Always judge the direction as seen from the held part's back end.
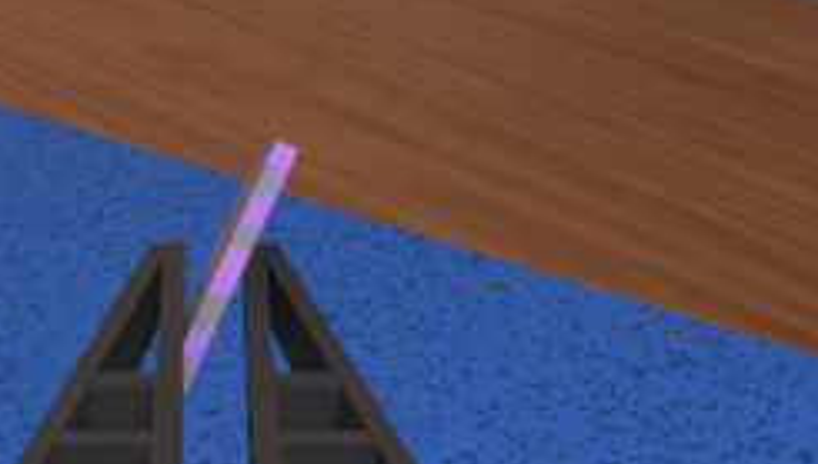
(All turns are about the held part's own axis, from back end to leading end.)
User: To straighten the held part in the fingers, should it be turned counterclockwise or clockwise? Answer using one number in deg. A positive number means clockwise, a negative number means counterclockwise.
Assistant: -25
